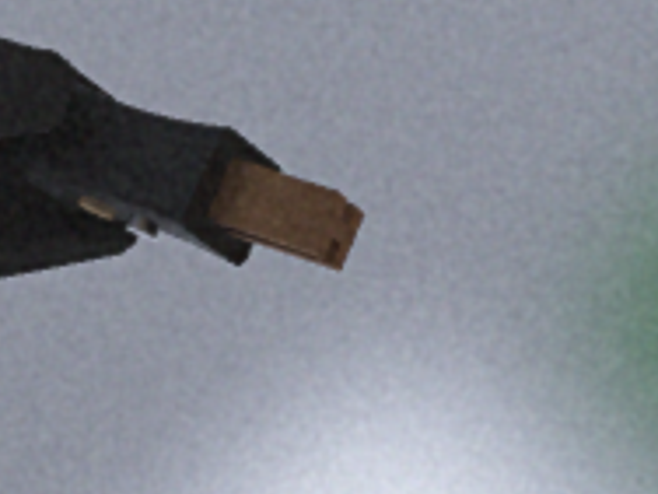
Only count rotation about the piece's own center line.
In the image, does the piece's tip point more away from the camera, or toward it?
Toward
